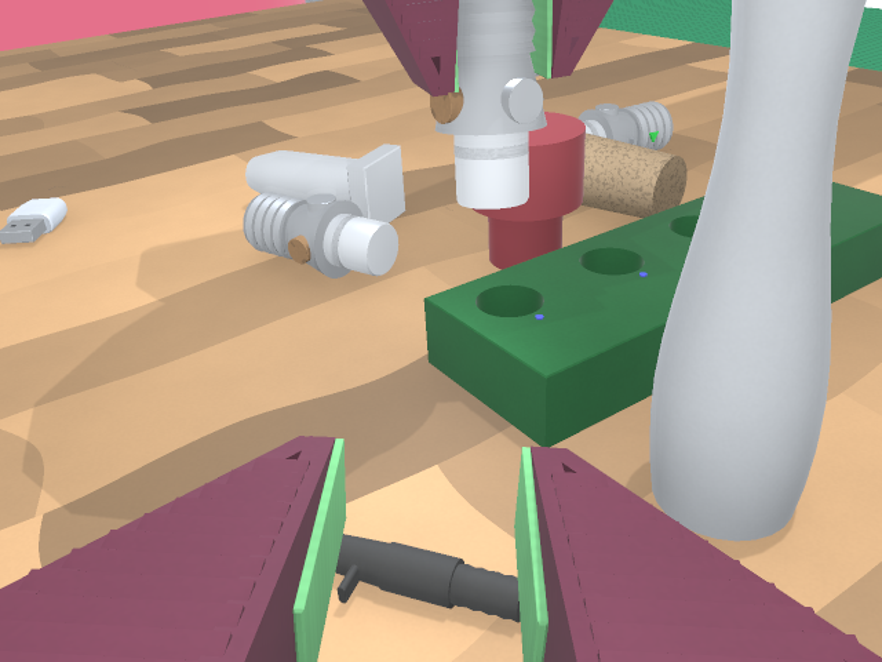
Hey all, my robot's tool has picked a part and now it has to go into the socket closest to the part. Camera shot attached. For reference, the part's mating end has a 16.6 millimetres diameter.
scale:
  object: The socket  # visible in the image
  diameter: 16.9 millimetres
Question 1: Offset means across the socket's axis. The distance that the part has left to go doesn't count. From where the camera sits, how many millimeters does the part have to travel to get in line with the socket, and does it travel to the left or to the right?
3.6 mm, to the right
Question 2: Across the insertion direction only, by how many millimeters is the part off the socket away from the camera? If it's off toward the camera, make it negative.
-1.6 mm
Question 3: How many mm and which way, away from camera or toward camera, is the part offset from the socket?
1.6 mm toward the camera.
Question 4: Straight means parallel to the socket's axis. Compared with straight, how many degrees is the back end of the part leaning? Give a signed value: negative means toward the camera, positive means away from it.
+9°
